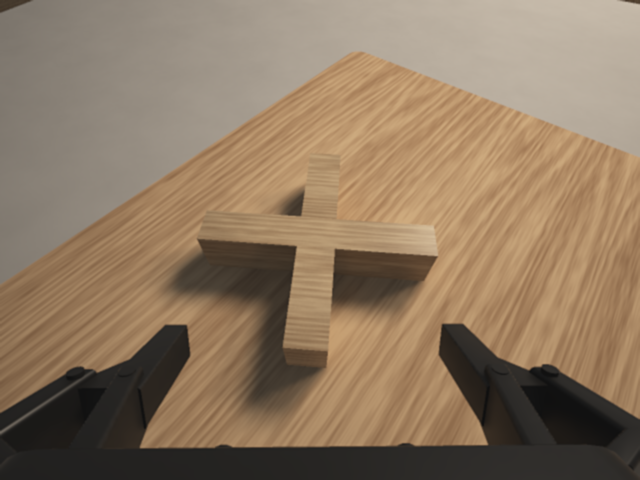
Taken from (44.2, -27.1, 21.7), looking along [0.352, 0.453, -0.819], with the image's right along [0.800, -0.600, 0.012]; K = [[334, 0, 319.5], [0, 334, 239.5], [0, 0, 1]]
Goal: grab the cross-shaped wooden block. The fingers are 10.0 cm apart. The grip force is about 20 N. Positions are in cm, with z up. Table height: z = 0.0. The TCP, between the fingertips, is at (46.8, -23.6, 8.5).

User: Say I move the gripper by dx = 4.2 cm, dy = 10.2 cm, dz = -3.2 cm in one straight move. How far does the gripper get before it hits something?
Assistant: All the way

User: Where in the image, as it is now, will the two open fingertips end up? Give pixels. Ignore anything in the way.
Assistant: (198, 195) and (350, 195)

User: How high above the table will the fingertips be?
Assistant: 5.3 cm

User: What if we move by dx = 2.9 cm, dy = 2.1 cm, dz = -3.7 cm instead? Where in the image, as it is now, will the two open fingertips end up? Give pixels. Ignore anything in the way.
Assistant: (243, 302) and (425, 301)

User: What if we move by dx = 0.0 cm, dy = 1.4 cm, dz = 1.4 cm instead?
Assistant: (162, 300) and (423, 299)
